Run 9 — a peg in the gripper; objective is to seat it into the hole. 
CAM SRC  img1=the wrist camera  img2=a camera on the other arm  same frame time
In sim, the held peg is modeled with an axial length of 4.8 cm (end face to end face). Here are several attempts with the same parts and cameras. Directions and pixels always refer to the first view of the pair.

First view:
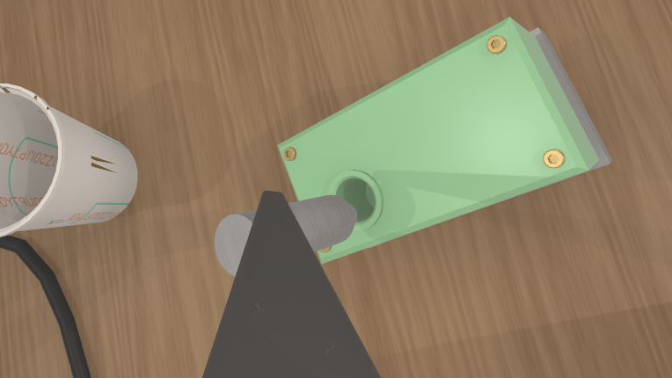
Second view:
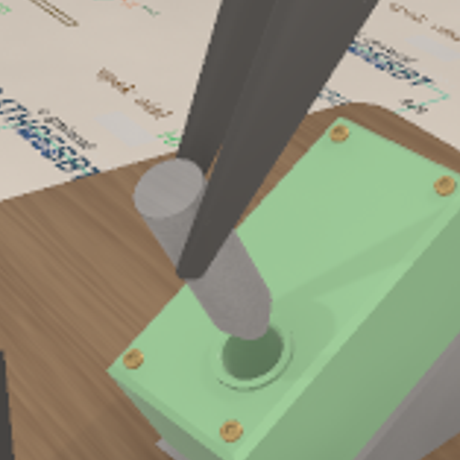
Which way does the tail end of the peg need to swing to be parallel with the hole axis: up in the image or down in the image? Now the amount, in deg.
down, 1°

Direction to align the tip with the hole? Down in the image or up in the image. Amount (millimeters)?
up, 3.5 mm

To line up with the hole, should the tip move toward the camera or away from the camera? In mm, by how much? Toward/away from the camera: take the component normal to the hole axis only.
away, 2.3 mm

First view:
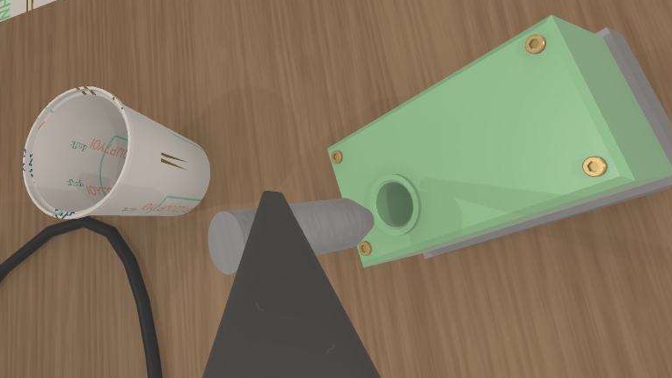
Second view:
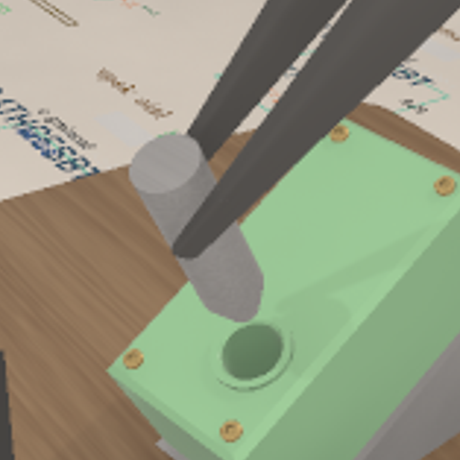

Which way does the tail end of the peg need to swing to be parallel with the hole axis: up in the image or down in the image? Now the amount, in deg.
up, 1°

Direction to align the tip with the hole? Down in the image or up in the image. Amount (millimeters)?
up, 3.3 mm

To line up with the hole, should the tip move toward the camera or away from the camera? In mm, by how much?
away, 2.9 mm

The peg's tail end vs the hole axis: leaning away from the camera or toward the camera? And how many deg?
toward, 2°
